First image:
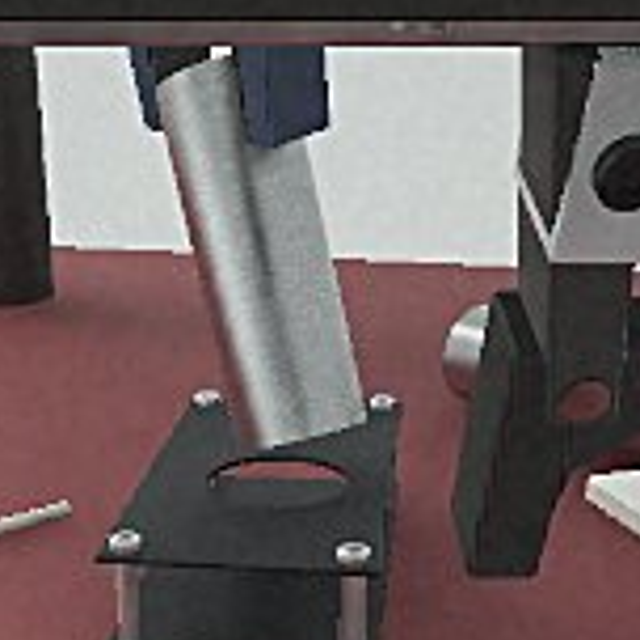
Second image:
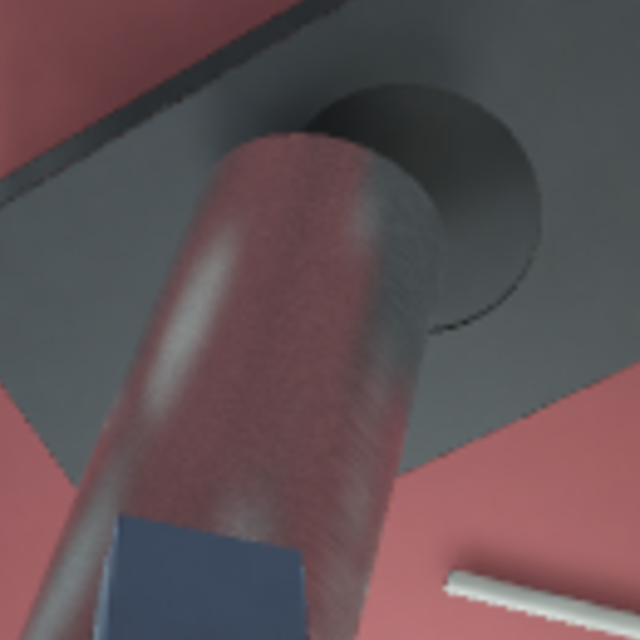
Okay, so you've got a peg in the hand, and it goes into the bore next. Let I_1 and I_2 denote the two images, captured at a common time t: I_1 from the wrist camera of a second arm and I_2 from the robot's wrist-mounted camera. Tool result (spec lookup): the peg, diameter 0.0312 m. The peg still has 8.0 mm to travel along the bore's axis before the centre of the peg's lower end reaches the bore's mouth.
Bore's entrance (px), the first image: [277, 480]
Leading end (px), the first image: [302, 436]
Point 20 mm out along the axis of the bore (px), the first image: [277, 397]
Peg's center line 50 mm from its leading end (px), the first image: [254, 223]
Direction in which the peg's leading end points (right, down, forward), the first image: [0.24, 0.96, 0.16]
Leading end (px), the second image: [319, 234]
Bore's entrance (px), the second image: [407, 212]
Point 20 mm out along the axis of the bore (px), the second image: [391, 275]
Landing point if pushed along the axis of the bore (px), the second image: [328, 211]
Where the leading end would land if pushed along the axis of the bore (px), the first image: [302, 468]
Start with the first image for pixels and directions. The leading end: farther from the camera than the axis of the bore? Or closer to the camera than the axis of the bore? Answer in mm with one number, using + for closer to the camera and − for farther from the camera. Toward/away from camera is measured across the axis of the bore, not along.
-7.9
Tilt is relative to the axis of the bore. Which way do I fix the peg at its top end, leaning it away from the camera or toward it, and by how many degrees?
Toward the camera, 17°
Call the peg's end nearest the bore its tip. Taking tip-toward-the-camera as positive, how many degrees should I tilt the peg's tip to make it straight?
-17 degrees
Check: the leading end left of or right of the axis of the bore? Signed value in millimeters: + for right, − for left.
5.9
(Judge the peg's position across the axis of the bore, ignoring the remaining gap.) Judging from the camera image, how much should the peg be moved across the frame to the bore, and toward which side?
5.9 mm toward the left
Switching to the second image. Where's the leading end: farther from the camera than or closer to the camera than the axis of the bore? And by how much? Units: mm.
Farther, 3.1 mm
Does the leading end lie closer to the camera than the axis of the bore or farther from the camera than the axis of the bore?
Farther
